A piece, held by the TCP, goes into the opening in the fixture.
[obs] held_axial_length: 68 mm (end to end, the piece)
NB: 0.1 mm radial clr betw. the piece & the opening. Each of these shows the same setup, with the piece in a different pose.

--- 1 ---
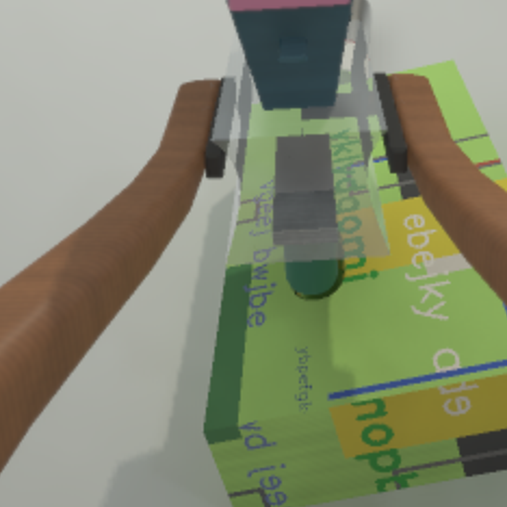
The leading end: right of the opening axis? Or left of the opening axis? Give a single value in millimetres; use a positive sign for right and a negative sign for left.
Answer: -1
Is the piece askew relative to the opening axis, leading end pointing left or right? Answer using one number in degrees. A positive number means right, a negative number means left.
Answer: -10.6
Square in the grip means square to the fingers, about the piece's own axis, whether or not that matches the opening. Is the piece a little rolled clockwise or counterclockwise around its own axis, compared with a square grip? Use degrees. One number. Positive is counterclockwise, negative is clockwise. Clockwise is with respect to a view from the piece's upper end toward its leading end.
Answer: 0.0
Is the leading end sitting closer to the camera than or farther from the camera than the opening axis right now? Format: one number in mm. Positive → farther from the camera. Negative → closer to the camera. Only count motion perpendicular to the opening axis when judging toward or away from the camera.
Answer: -2

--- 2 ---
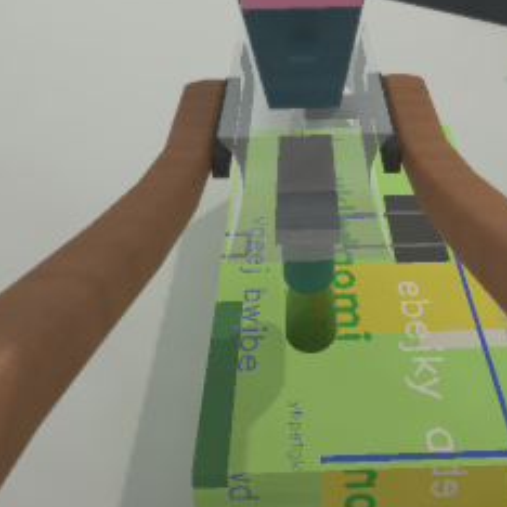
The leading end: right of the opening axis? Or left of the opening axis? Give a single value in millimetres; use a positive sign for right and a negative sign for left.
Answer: 0
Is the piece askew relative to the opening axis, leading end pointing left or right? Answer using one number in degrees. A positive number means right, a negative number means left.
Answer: 0.0
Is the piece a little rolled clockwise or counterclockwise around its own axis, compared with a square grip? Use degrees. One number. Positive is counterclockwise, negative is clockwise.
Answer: 0.0
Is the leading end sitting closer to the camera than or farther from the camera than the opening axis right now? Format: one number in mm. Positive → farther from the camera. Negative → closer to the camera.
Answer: 0

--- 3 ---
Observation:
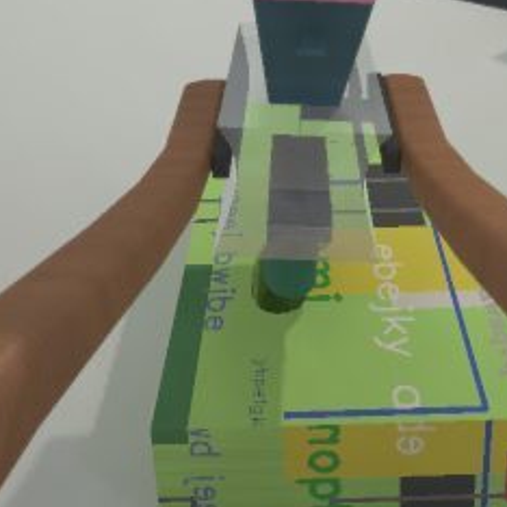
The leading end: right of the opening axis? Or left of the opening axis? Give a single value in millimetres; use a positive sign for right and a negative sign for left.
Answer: 2
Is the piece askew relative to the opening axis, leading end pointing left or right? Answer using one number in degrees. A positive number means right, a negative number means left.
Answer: -5.0
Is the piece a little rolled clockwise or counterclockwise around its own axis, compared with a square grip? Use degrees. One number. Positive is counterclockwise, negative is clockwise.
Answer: 0.1
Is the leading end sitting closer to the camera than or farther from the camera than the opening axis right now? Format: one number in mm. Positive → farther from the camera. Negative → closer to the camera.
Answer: -1

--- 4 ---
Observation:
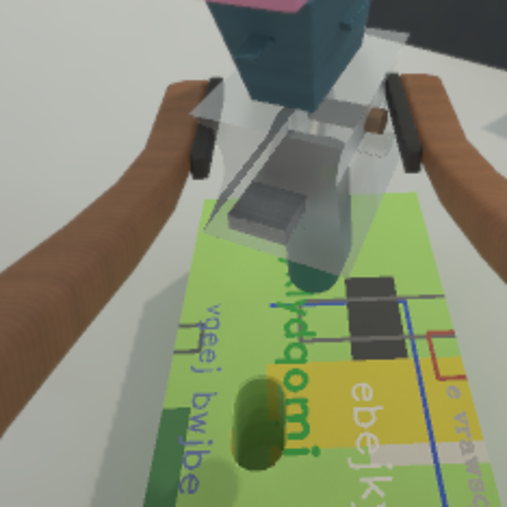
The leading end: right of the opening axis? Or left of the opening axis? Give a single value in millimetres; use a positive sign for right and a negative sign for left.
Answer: 12
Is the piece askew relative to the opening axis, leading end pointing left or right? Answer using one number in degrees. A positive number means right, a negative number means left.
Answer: 1.2
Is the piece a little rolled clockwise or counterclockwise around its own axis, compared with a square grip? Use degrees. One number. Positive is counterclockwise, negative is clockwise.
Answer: -24.4
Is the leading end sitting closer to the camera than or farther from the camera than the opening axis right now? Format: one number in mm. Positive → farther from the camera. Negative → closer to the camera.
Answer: 7

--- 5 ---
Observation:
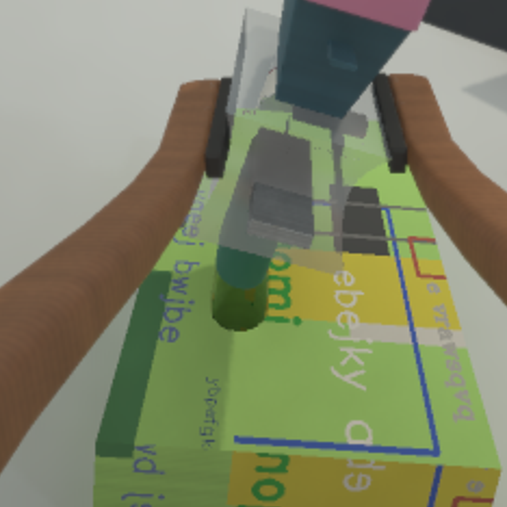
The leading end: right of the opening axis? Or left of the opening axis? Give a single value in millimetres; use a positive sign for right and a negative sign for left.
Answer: -1
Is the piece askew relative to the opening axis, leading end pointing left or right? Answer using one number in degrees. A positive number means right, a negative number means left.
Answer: -11.5
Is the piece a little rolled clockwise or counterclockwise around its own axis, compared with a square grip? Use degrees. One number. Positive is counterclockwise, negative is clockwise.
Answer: 0.0
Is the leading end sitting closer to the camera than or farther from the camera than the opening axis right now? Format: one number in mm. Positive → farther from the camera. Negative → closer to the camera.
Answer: 2

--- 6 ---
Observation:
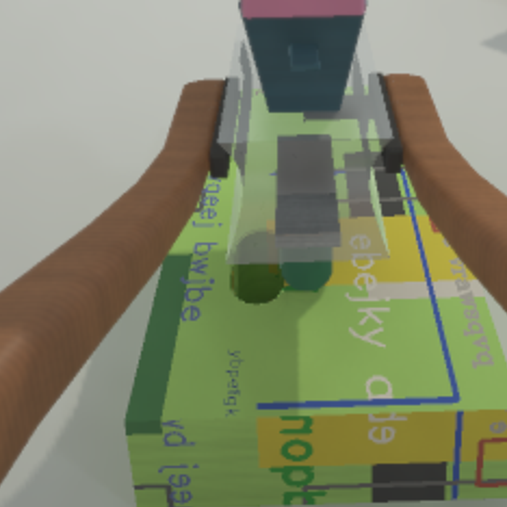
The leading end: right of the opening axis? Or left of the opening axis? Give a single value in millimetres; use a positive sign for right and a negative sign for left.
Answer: 8
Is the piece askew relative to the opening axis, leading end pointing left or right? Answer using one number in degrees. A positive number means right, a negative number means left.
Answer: -0.4
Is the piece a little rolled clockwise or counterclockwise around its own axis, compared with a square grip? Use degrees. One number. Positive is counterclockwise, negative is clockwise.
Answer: 0.5

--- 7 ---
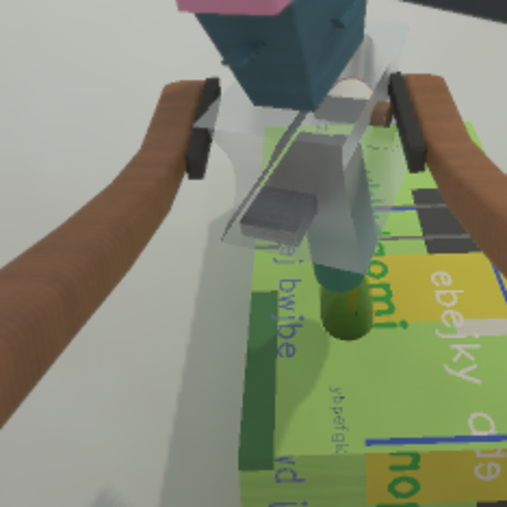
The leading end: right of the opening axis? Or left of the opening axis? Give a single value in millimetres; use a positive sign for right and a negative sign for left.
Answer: 0
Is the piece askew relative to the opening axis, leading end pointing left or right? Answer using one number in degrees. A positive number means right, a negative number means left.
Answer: 8.3
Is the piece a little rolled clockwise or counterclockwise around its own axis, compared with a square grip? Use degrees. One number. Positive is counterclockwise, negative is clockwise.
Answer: -25.1
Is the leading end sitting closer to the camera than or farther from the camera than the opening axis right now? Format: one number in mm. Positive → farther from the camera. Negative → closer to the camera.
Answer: -2
